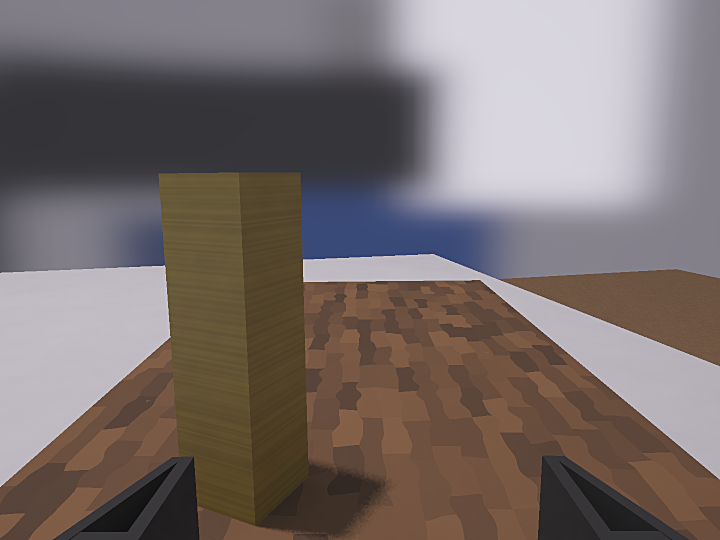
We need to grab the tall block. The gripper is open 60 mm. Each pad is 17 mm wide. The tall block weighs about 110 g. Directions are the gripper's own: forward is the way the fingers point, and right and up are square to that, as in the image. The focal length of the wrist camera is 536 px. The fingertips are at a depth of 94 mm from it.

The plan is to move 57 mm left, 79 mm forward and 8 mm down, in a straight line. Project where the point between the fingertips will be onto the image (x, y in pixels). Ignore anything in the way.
[190, 378]

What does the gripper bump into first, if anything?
Nothing

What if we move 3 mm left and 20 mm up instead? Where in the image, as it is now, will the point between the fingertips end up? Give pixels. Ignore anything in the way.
[348, 393]

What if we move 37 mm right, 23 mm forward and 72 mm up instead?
[558, 90]

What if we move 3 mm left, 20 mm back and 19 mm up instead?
[347, 463]

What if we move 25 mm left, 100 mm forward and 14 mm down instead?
[297, 371]

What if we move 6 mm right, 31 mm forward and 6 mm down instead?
[394, 446]

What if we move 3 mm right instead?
[387, 501]
